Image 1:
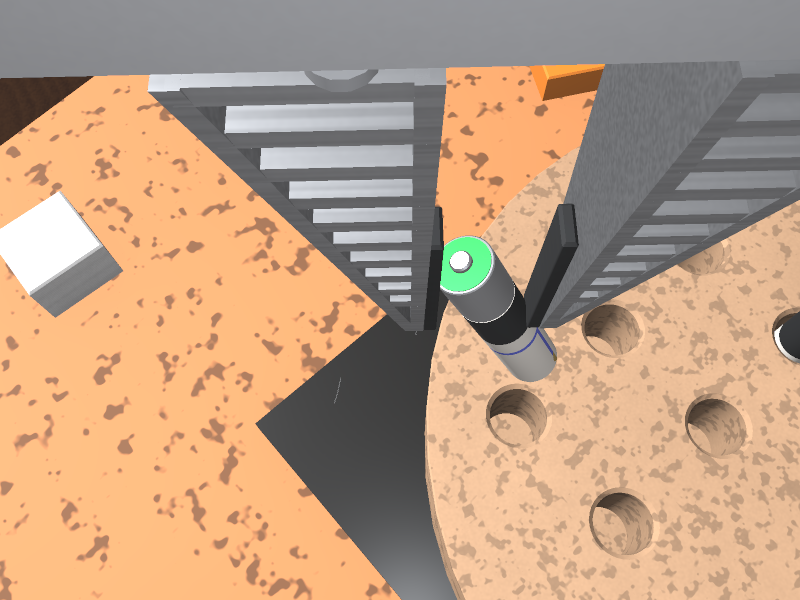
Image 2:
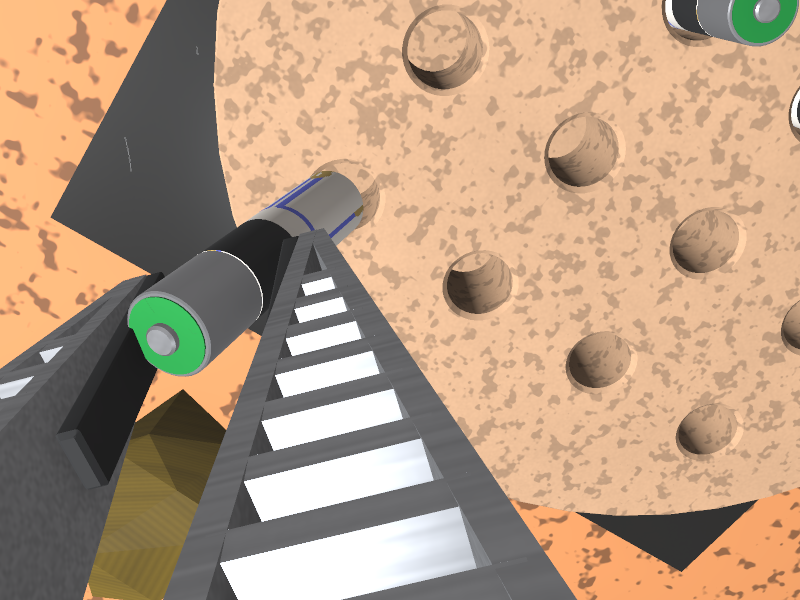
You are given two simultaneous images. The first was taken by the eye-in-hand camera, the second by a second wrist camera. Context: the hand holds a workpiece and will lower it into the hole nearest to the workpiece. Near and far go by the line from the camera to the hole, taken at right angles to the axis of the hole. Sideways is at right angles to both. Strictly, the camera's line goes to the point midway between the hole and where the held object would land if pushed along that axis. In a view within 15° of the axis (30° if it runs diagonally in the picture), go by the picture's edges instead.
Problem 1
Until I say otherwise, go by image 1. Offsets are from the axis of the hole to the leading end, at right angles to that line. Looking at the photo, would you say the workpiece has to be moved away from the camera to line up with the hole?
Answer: No
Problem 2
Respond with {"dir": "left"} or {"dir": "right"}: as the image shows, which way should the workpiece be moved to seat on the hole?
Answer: {"dir": "right"}
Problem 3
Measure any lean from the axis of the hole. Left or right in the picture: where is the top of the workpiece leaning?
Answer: Left
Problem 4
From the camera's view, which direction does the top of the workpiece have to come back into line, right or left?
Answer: Right
